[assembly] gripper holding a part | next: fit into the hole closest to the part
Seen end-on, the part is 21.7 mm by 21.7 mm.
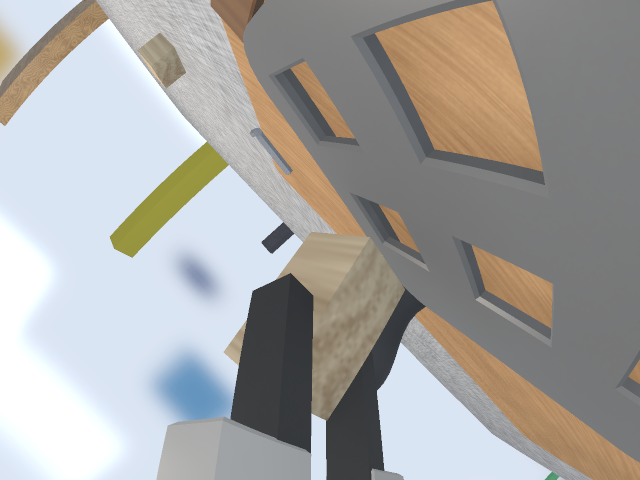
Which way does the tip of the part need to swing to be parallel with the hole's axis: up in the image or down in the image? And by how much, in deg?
13° down

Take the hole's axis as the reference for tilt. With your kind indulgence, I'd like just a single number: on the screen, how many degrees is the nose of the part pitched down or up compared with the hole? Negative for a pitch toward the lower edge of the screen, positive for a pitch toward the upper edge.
+13°

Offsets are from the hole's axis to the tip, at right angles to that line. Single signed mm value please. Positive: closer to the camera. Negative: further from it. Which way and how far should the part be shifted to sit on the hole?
-4

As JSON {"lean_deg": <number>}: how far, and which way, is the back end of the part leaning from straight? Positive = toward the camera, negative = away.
{"lean_deg": 15}

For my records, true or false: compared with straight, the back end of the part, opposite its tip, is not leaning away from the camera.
True
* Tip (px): x=357, y=260
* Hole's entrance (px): x=389, y=230
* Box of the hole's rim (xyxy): [352, 195, 426, 268]
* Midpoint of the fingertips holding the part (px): x=320, y=320
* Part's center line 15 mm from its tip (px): x=329, y=305
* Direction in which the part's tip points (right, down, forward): [0.54, -0.75, 0.38]
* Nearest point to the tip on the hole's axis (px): x=356, y=262
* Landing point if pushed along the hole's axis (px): x=391, y=228
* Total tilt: 20°
